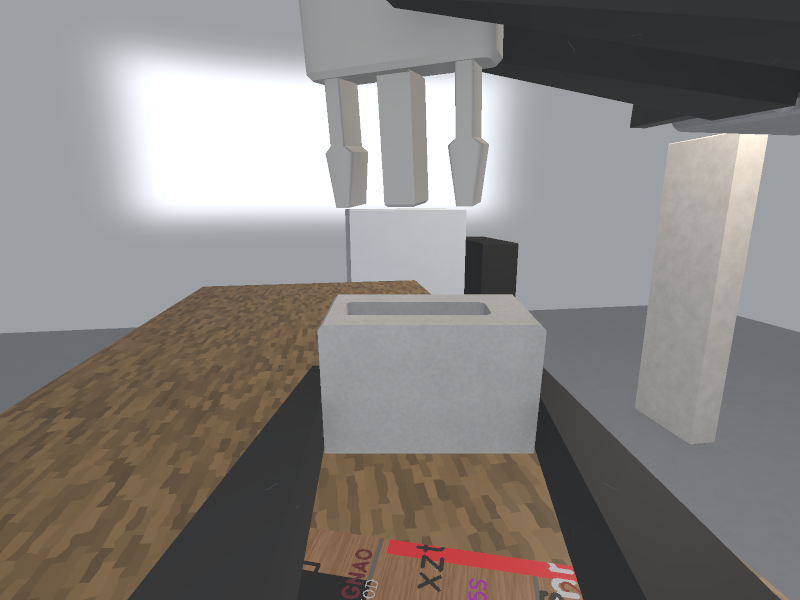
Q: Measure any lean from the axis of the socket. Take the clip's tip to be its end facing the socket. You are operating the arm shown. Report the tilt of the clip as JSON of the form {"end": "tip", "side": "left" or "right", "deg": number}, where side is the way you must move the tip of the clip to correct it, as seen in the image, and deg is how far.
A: {"end": "tip", "side": "left", "deg": 3}
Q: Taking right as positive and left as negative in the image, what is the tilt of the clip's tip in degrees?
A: 3°
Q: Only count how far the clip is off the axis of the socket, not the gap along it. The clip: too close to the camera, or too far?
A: Too close
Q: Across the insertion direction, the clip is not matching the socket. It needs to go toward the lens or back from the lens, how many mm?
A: Back from the lens, 4 mm.
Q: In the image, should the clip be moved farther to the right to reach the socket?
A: Yes
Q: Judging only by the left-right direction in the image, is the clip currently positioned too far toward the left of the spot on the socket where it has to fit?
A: Yes
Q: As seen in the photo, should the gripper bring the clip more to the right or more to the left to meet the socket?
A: It should bring it more to the right.
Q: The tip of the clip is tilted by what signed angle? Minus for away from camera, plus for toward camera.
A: -2°
